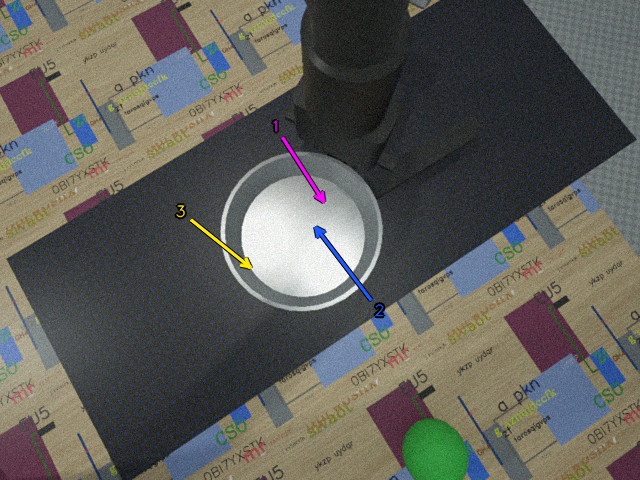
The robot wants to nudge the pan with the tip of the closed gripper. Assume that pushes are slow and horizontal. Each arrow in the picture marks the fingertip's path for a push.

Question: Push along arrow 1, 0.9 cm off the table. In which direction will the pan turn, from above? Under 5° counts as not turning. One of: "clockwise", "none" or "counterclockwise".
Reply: clockwise
